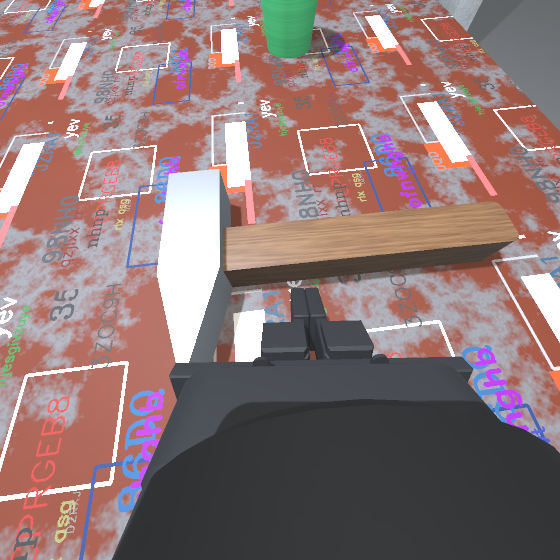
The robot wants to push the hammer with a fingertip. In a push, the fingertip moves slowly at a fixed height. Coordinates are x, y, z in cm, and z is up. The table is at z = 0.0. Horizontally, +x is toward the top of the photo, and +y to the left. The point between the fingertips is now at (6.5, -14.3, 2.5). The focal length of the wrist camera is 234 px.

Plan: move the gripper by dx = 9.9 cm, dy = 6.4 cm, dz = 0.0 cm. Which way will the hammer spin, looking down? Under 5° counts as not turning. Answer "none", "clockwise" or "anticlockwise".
anticlockwise

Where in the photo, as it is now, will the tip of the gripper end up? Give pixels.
(202, 164)

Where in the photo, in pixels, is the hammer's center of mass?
(213, 251)
